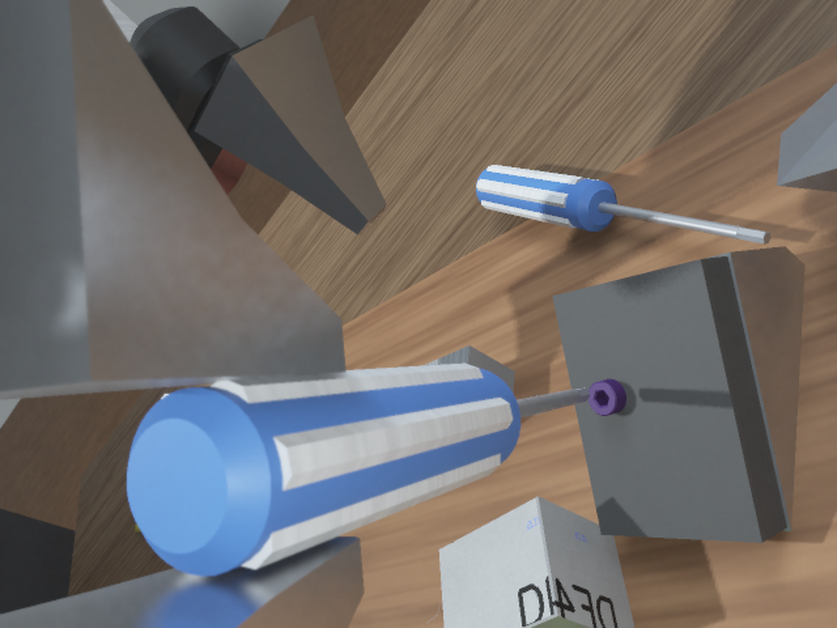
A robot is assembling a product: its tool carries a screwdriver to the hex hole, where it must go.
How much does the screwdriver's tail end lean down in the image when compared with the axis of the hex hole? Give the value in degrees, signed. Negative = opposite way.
-0.5

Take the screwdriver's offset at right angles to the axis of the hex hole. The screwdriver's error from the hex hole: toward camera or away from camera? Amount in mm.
Toward camera, 1 mm.

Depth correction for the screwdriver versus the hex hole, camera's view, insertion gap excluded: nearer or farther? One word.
farther

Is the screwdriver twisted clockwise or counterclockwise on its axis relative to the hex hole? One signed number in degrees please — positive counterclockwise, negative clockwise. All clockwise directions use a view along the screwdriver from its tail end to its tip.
-4.0

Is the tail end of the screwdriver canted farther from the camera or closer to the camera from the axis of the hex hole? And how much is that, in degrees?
23.7° closer

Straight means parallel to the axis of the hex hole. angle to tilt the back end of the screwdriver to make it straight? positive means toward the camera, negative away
-23.7°
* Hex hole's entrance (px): (601, 398)
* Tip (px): (583, 394)
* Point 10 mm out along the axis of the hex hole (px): (579, 405)
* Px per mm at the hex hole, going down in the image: 3.6
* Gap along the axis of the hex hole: 8 mm
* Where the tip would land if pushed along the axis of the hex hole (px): (601, 389)
